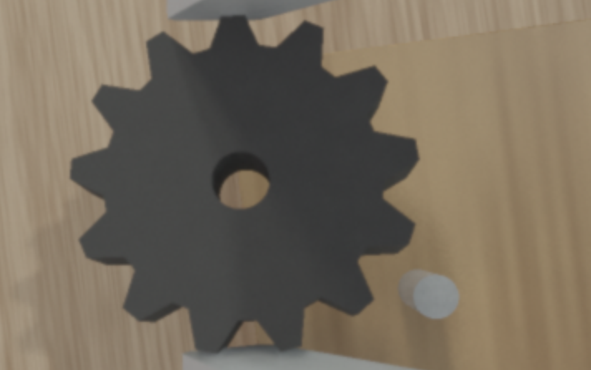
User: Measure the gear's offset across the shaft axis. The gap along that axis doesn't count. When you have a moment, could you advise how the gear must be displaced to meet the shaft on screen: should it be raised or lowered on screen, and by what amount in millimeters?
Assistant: Lowered, 16.5 mm
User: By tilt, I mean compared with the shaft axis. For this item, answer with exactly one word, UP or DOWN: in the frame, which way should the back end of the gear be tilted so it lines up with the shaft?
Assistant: DOWN
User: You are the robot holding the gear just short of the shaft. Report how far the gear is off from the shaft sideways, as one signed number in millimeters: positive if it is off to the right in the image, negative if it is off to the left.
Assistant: -30.9 mm
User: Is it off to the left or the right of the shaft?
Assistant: left
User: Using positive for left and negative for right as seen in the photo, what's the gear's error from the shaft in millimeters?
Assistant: +30.9 mm
